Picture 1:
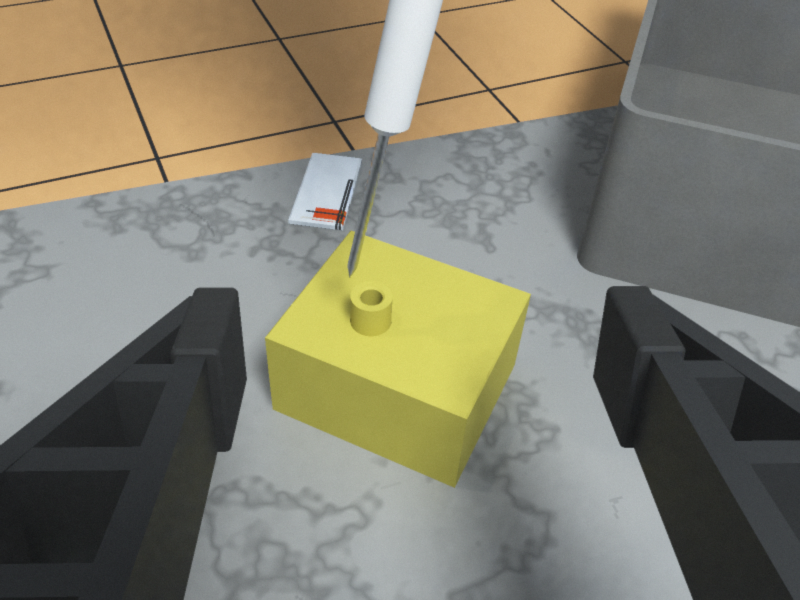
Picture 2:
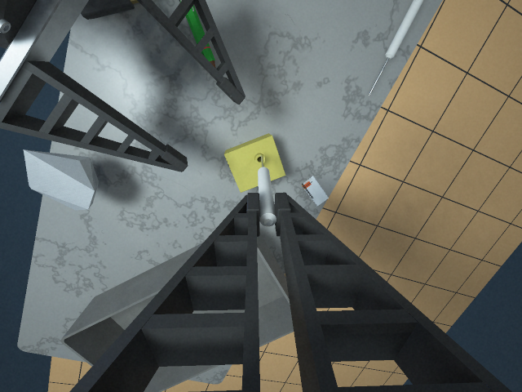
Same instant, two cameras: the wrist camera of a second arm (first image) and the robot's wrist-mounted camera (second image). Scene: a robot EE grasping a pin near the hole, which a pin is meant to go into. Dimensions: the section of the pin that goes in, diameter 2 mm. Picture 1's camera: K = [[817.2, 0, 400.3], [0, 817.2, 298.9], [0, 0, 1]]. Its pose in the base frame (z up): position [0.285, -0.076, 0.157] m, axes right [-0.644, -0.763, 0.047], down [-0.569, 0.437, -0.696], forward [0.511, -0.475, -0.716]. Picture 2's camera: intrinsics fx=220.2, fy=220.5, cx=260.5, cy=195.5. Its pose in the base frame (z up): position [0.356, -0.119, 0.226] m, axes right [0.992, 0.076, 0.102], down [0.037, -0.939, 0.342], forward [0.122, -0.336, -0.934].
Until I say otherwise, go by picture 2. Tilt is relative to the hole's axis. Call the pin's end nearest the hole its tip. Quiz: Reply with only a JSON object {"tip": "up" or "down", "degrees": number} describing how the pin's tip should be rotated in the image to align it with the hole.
{"tip": "down", "degrees": 10}
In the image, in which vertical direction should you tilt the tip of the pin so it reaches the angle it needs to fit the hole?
Down
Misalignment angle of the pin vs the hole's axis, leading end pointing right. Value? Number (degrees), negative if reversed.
+4
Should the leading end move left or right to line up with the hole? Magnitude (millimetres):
left, 0.5 mm
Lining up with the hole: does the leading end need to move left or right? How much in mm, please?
left, 0.5 mm
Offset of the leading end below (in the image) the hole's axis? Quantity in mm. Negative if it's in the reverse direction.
-5.8
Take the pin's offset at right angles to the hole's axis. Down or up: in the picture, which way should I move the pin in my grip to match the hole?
down
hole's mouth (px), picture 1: (371, 295)
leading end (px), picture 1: (349, 277)
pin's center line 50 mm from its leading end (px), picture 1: (405, 44)
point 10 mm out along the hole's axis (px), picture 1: (372, 261)
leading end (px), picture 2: (261, 154)
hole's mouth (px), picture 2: (260, 159)
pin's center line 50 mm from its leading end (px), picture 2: (264, 181)
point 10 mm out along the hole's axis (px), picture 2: (261, 161)
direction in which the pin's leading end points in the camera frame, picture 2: [-0.03, -0.50, 0.86]
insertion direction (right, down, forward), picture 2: [-0.10, -0.34, 0.93]
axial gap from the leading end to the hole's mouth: 8.9 mm
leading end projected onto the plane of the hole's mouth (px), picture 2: (260, 152)
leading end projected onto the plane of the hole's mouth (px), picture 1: (349, 307)
